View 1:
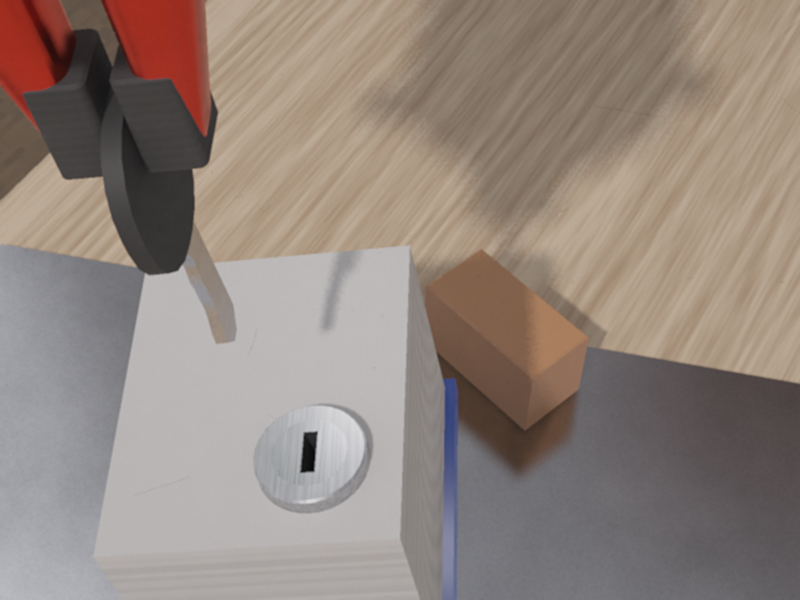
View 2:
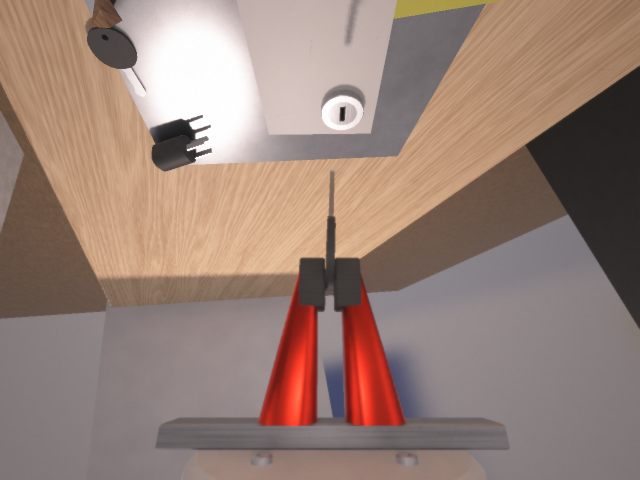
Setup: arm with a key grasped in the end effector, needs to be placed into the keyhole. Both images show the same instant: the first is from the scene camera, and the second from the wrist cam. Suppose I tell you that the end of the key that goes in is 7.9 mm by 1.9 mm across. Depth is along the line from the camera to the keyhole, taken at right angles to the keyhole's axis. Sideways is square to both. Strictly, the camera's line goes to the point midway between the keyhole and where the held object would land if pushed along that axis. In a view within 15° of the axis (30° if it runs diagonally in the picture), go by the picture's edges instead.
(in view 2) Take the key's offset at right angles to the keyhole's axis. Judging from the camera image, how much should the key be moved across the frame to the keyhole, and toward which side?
5.5 mm toward the right
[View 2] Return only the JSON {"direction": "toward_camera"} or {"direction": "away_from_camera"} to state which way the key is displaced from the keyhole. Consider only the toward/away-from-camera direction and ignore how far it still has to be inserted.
{"direction": "toward_camera"}
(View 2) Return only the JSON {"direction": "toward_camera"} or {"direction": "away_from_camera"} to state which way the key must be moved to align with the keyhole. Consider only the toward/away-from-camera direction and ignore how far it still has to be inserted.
{"direction": "away_from_camera"}
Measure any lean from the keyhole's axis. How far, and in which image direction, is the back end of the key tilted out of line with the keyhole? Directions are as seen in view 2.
2° to the left
